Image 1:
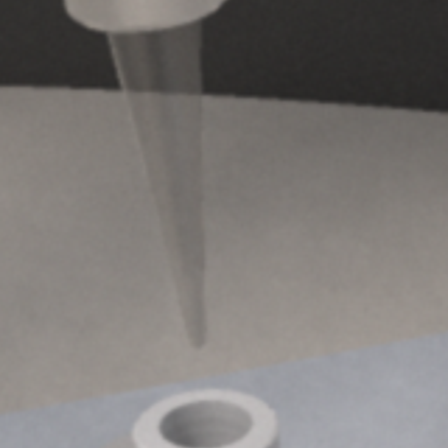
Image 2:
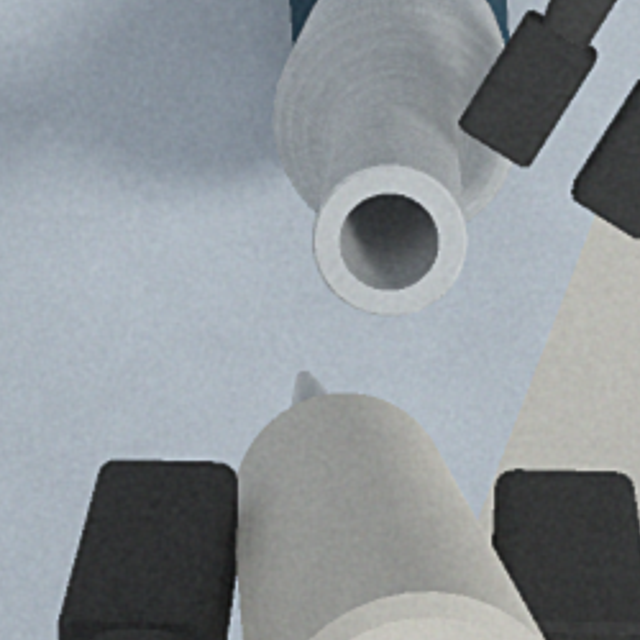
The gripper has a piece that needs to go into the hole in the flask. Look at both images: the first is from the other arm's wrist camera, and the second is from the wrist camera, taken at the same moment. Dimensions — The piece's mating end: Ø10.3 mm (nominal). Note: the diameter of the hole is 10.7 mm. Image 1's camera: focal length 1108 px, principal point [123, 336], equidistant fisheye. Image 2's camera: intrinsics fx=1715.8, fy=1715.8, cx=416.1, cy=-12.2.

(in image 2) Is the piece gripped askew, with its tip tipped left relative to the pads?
yes
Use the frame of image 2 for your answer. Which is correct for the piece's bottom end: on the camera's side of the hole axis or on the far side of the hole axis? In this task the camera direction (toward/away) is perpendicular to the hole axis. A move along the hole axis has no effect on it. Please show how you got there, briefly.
Image 2: tip at [304, 380], hole at [389, 242]
Image 1: tip at [197, 343], hole at [205, 424]
Let g be the gap along the axis, d the offset away from image 2's camera, and s the offset to the right in image 2
s ≈ -6.9 mm
In image 2 it looks 15.2 mm out along the axis: 0.26 g + 0.96 d + 0.07 s = 15.2
In image 1 it looks 10.2 mm out along the axis: 0.86 g + 0.47 d - 0.21 s = 10.2
Solving: g = 1.5 mm, d = 15.9 mm
=> far side
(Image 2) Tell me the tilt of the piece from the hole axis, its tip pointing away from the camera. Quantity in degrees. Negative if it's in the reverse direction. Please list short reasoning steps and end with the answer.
If it were straight, the piece would be seen about 20° from end-on
It's seen about 12° from end-on
Its back end leans 20 - 12 = 8° towards the camera, so its tip points away from the camera
=> +8
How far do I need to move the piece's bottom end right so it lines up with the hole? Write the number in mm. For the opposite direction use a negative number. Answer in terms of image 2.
+6.9
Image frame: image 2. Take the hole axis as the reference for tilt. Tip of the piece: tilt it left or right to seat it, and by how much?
Right by 6°
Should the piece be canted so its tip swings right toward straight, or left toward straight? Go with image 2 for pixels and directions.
Right
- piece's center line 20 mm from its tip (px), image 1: [179, 207]
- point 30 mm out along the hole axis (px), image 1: [185, 171]
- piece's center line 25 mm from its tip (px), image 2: [322, 437]
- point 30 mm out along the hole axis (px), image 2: [383, 329]
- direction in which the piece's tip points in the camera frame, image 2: [-0.13, 0.02, 0.99]
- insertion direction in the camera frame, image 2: [0.00, -0.11, 0.99]
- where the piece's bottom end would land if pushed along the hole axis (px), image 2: [305, 375]
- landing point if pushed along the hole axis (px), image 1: [198, 354]
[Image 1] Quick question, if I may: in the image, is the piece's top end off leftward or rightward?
It is off 2° leftward.
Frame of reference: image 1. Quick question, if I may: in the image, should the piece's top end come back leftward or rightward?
It should come back 2° rightward.
